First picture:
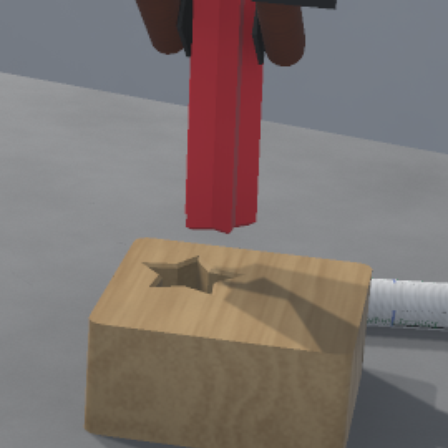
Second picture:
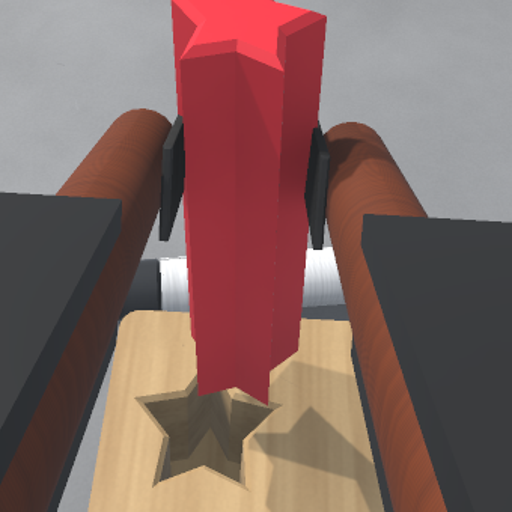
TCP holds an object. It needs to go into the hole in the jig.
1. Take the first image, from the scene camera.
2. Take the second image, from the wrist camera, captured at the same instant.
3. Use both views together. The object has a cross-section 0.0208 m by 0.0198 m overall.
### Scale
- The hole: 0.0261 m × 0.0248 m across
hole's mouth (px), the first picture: (189, 274)
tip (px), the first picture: (217, 224)
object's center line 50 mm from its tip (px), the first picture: (223, 49)
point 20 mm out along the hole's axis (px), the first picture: (194, 207)
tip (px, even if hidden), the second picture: (241, 361)
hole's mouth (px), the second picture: (207, 424)
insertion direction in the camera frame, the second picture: [-0.07, 0.71, 0.70]
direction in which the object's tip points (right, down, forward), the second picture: [-0.04, 0.74, 0.67]
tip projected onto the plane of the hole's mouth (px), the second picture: (238, 395)
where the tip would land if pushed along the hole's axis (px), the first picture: (214, 269)
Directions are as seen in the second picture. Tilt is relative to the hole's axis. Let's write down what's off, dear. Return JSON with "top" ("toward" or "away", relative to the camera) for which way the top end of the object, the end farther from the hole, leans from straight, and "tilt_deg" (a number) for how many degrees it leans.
{"top": "away", "tilt_deg": 3}
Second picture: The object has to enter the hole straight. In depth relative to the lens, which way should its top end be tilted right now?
Toward the lens
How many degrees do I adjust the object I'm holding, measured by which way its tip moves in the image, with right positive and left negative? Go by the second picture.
-2°
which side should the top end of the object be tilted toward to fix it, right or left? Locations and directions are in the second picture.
right
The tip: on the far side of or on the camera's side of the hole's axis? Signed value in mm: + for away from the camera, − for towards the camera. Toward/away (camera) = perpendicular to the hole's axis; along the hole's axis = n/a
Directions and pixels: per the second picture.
+6.4
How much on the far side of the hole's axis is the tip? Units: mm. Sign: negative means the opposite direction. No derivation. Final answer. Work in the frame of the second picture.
+6.4
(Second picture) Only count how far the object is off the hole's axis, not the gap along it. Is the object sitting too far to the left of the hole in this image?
No
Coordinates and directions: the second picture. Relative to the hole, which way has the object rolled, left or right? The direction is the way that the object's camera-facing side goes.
left
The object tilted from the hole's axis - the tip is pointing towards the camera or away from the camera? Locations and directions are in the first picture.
towards
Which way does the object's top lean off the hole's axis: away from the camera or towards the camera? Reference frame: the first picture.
away
